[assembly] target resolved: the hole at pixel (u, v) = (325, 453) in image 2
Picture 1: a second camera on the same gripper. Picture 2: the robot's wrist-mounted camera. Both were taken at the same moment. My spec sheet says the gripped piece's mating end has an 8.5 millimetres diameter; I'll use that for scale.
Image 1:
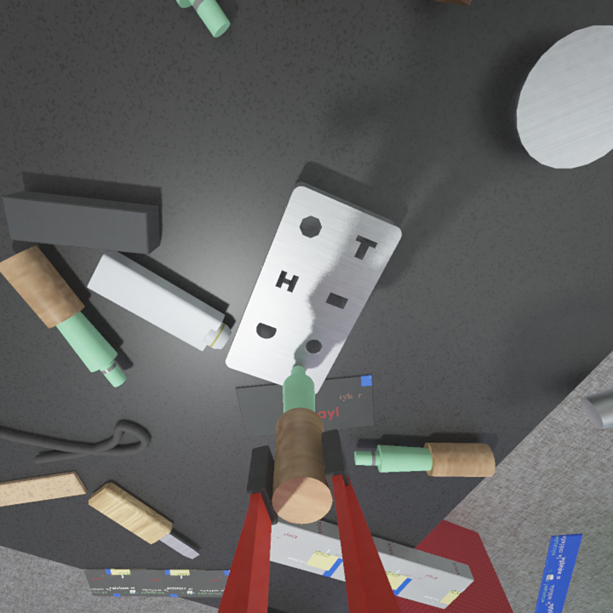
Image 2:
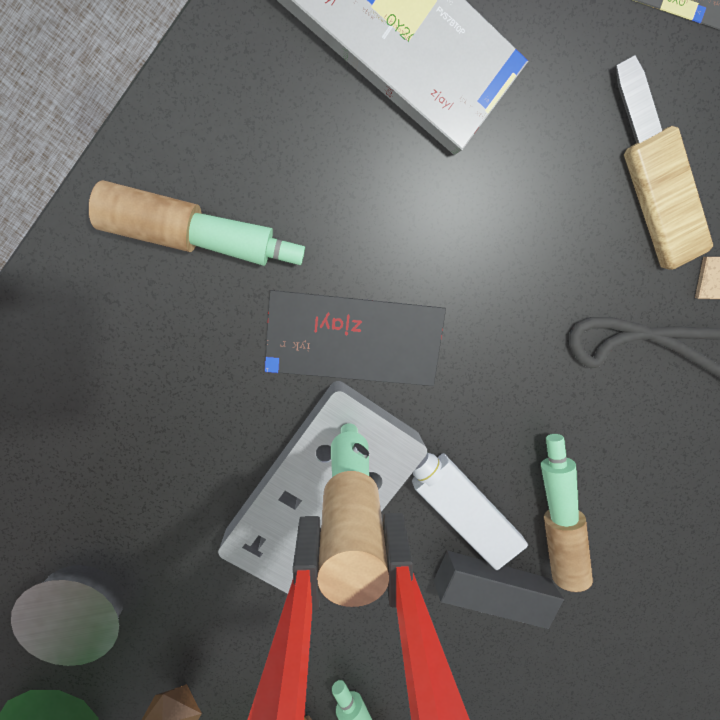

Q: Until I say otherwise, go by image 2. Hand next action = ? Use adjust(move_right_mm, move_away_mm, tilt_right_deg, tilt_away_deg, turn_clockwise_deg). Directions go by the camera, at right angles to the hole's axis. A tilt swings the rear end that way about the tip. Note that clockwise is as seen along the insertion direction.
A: adjust(-12.5, 12.0, 3, -5, 0)
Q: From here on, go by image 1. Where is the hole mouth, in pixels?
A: (313, 347)
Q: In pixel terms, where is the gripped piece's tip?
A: (298, 372)
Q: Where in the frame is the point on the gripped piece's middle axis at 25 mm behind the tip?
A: (298, 397)
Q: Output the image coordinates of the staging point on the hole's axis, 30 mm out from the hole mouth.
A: (315, 379)
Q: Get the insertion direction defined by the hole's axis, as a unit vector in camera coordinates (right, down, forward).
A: [0.00, -0.41, 0.91]
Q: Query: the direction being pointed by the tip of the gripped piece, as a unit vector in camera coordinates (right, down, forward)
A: [-0.02, -0.32, 0.95]
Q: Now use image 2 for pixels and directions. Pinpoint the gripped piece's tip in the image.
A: (349, 430)
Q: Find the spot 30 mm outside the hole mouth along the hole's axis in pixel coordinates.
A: (325, 485)
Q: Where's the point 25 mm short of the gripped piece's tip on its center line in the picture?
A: (350, 459)
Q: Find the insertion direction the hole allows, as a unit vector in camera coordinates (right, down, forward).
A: [-0.06, -0.23, 0.97]
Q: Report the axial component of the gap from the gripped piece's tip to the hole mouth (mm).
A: 2.4
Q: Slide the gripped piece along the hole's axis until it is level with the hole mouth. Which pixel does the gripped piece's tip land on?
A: (348, 428)
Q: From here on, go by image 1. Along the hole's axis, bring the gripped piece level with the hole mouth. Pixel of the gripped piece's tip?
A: (298, 369)
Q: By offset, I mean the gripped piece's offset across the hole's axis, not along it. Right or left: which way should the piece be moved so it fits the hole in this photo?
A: right
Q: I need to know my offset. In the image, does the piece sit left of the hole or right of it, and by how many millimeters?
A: Left of it, 9.0 mm
